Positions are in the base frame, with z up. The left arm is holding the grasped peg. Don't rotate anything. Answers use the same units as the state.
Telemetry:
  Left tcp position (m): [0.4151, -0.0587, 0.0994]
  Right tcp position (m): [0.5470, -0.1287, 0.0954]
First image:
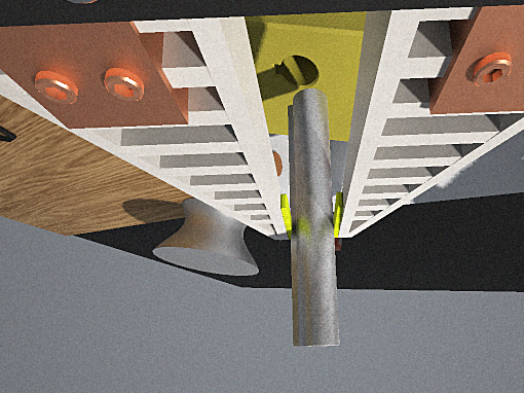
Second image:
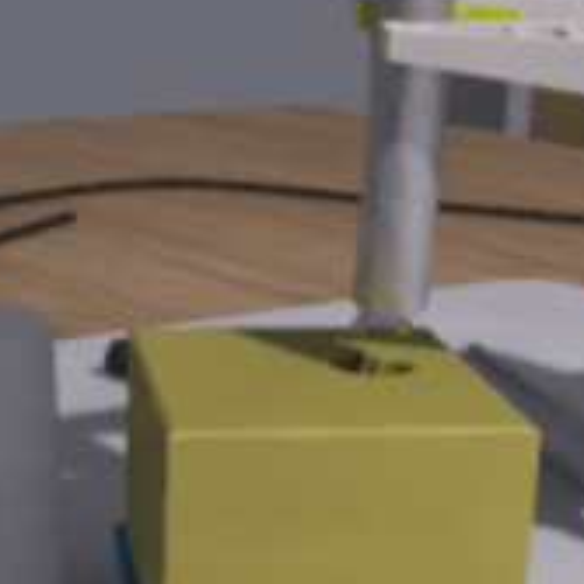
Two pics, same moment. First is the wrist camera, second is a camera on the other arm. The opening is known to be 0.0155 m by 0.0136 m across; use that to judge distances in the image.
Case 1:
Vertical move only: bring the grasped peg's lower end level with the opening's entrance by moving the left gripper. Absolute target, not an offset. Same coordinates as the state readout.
[0.4151, -0.0587, 0.0877]
